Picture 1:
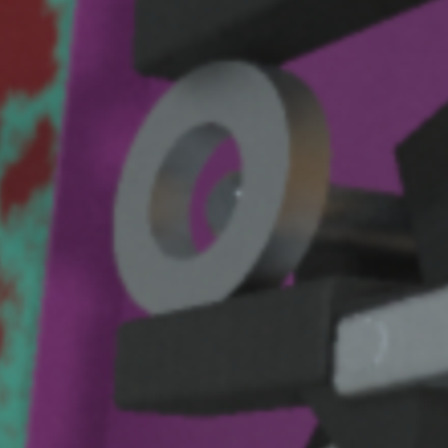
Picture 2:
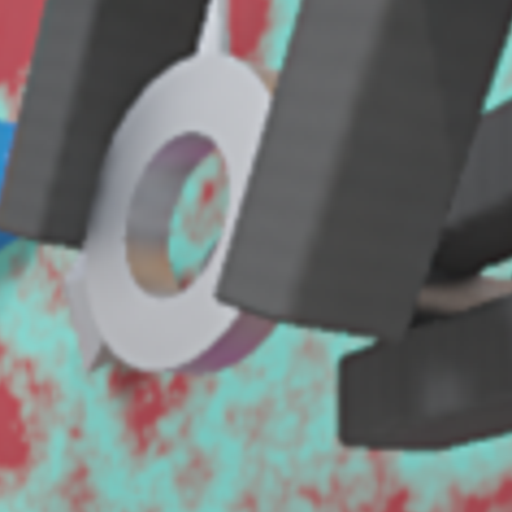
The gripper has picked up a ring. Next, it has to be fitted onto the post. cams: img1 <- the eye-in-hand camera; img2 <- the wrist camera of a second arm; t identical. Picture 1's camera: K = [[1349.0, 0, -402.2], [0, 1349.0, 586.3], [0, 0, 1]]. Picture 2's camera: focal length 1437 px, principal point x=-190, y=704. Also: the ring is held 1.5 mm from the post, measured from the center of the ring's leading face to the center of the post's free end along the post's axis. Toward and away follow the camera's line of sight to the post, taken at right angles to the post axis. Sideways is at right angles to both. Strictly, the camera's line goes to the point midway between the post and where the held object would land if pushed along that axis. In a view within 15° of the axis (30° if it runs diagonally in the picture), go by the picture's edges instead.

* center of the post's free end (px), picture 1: x=221, y=203
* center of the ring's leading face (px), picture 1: x=234, y=198
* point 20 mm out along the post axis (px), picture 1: x=67, y=183
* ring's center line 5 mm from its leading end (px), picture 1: x=196, y=192
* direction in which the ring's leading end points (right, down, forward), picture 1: [0.96, 0.03, 0.28]
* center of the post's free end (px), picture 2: x=218, y=269
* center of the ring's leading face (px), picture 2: x=221, y=225
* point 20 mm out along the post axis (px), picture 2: x=41, y=239
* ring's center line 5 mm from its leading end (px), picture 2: x=178, y=217
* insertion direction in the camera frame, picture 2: [0.90, 0.00, 0.43]
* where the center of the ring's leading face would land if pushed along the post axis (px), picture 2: x=233, y=227
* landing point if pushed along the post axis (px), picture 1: x=246, y=199

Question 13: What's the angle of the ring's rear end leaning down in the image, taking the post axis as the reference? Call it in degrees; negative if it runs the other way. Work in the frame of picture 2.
0

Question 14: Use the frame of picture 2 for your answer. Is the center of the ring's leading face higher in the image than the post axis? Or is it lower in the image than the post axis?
higher

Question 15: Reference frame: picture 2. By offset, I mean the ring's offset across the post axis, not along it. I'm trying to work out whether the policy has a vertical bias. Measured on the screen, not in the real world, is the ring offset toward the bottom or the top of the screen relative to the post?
Top

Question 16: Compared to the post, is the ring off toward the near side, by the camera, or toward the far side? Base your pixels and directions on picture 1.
Toward the near side, 4 mm.
